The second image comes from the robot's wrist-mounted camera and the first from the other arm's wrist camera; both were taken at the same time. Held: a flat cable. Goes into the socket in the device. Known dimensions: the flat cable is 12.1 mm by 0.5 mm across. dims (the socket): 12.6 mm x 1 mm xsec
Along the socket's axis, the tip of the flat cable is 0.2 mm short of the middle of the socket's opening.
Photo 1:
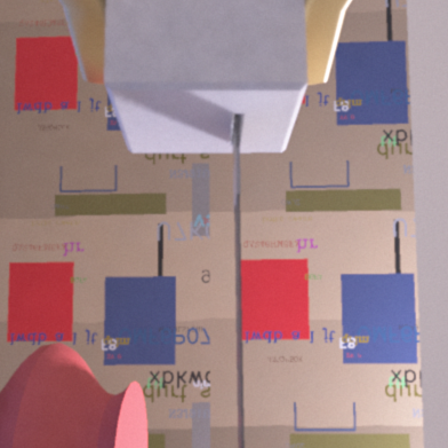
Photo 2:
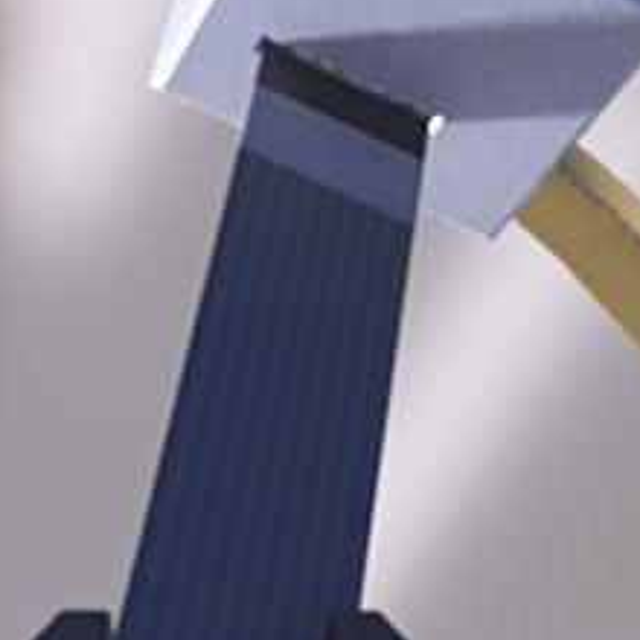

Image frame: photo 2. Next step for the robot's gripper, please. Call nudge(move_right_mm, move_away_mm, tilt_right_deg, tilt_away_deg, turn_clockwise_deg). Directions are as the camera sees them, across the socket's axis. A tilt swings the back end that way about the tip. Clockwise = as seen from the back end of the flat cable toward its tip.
nudge(0.0, 0.1, 0, 0, 0)
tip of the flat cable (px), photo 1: (235,131)
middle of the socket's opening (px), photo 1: (236,130)
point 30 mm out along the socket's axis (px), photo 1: (240,359)
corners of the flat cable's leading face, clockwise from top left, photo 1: (235,116), (239,116), (236,144), (232,144)
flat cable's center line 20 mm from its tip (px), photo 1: (238,280)
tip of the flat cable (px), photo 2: (347,85)
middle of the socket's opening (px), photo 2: (348,84)
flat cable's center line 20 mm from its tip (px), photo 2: (303,307)
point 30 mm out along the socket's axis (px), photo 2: (279,443)
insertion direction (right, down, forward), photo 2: [0.17, -0.71, 0.68]
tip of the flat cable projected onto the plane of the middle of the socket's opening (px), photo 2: (347,83)
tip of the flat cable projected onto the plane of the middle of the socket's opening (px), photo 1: (235,130)
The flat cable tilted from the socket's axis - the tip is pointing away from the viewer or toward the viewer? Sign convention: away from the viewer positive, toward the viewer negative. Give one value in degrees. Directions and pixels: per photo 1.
0
